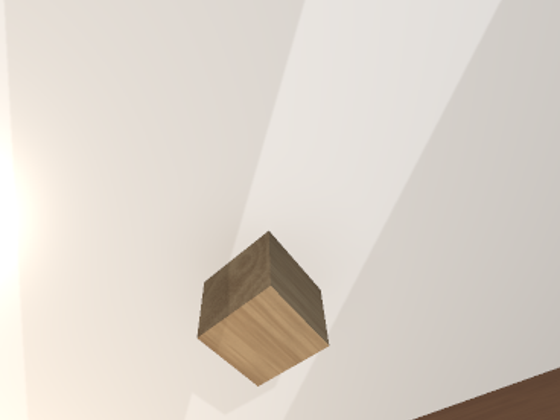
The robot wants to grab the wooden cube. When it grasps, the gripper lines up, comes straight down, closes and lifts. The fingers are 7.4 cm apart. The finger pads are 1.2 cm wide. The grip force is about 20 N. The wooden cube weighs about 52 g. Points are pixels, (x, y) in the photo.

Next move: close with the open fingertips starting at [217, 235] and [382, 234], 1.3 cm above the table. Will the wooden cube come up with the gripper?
No
